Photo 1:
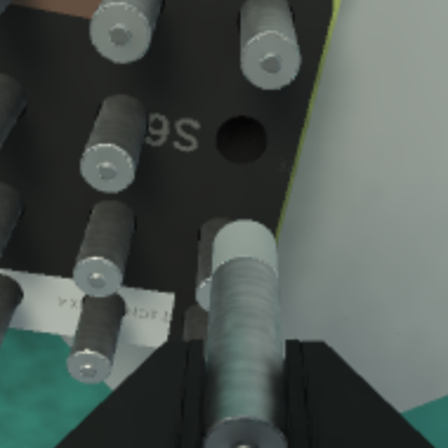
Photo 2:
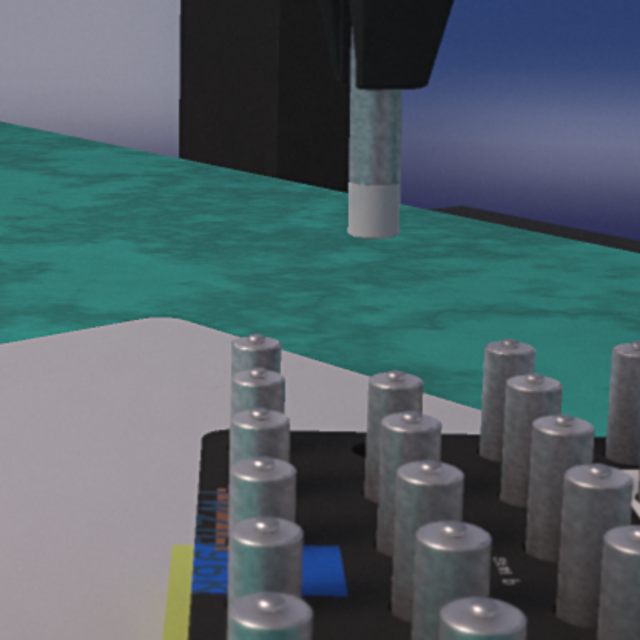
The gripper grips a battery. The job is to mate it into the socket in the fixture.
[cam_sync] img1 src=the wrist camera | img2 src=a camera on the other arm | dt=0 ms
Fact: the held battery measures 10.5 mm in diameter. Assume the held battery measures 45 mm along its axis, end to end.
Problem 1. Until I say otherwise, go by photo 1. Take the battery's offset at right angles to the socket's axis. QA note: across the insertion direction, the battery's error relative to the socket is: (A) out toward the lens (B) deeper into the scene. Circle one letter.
A
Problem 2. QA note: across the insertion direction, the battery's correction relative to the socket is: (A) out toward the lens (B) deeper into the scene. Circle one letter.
B
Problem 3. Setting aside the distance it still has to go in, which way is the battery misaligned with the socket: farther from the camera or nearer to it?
Nearer
